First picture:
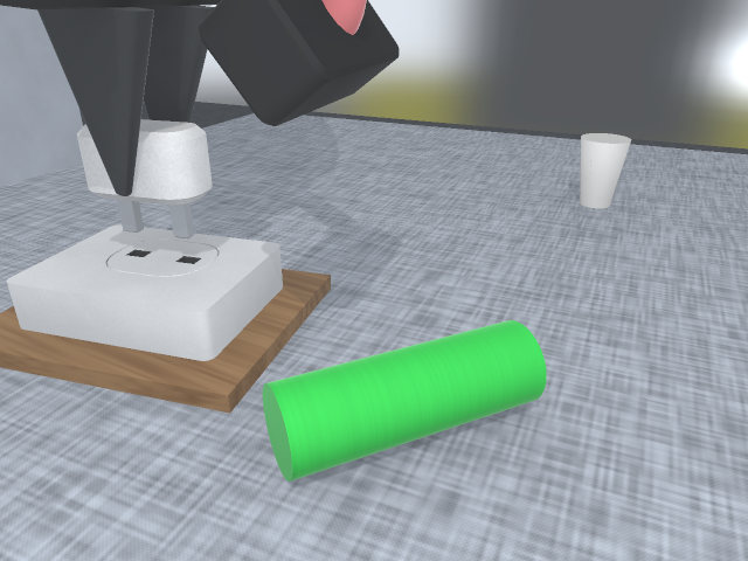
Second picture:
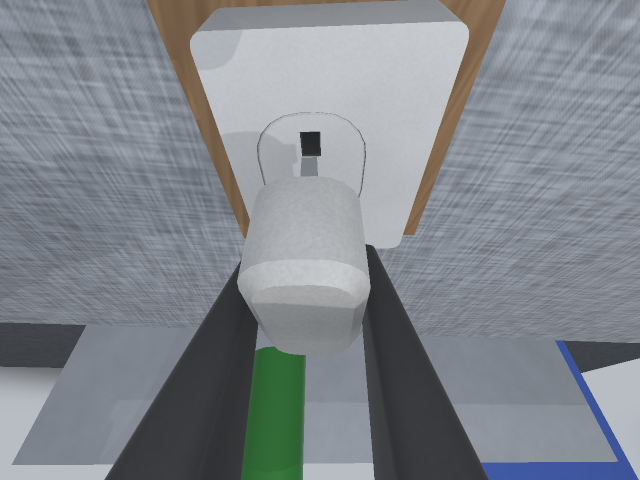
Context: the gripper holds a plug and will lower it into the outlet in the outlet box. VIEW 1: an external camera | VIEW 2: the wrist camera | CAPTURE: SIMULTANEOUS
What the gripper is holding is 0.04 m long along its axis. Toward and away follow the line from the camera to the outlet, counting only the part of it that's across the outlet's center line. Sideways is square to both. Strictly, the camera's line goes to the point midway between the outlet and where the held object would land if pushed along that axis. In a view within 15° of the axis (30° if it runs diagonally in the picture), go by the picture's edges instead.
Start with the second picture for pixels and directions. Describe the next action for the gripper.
It's lined up and straight, so push it straight in.
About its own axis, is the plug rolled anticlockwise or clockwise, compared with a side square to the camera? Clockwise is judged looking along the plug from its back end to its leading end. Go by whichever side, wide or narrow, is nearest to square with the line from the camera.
anticlockwise
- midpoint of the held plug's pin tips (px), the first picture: (158,233)
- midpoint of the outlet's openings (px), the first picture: (163,256)
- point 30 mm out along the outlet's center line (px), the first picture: (150,180)
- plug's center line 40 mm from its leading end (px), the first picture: (140,126)
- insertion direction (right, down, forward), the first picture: [0.00, 0.90, 0.44]
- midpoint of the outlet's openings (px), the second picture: (312,175)
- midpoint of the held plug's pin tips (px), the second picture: (312,196)
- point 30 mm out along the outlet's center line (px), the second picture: (310,250)
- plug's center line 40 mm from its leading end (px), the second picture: (308,327)
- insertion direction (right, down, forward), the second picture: [0.00, -0.79, 0.61]
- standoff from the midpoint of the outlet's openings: 9 mm
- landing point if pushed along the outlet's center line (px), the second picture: (312,176)
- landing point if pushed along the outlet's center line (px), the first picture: (162,256)
